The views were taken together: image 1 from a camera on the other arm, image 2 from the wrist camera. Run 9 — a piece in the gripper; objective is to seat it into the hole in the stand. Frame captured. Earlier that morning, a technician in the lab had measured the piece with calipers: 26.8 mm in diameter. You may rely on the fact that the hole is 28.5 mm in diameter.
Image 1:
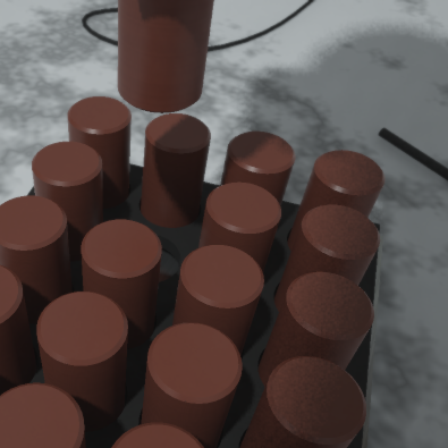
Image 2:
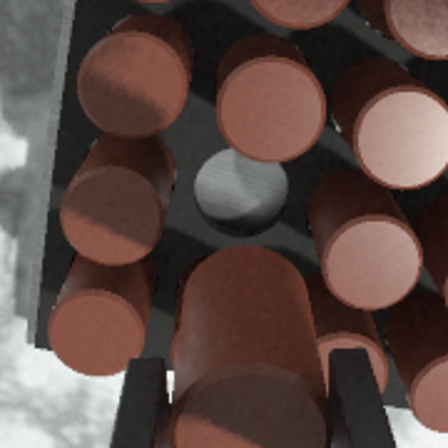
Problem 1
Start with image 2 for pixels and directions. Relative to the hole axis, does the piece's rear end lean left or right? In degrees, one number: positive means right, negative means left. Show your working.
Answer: Tip at (245, 301)
50 mm back along its center line: (250, 433)
If it were straight, that would be at (251, 431)
The difference has a component of 0.8 px left
At about 6.18 px/mm, that's 0.8 / 6.18 = 0.1 mm
Its rear end leans asin(0.1 / 50) = 0° that way
So: 0
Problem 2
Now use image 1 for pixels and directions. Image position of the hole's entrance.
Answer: (147, 257)
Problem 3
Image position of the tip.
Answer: (159, 91)
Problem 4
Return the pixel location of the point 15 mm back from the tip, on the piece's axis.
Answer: (162, 46)
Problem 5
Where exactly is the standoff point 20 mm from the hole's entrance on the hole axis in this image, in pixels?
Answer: (149, 223)
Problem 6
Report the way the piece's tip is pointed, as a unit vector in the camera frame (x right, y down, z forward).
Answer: [-0.03, 0.65, 0.76]
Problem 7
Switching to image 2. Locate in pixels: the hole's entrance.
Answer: (241, 193)
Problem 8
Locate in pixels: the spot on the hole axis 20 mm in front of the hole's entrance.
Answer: (242, 214)
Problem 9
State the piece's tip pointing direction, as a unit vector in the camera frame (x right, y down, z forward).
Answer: [0.02, -0.47, 0.88]
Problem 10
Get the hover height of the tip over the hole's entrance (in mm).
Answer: 77.7
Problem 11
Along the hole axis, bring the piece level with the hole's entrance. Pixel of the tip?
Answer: (240, 193)
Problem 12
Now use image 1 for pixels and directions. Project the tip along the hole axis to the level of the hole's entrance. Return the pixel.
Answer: (147, 256)
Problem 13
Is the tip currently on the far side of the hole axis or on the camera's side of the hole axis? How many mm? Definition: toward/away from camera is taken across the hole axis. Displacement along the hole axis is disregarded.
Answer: 0.4 mm to the far side
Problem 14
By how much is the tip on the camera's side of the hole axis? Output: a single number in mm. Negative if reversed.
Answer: -0.4
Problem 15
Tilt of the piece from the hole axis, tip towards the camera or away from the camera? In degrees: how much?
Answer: 0°
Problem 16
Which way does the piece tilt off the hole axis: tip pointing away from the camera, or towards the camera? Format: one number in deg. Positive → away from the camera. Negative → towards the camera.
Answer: 0
